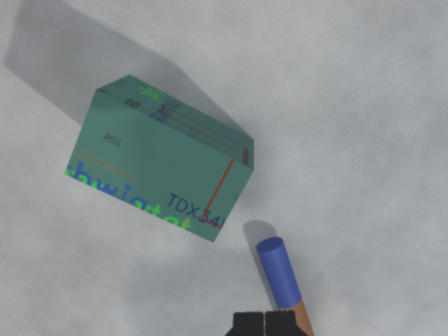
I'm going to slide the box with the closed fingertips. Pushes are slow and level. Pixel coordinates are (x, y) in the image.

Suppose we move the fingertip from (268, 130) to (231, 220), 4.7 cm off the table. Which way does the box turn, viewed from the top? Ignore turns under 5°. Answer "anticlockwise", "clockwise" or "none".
clockwise
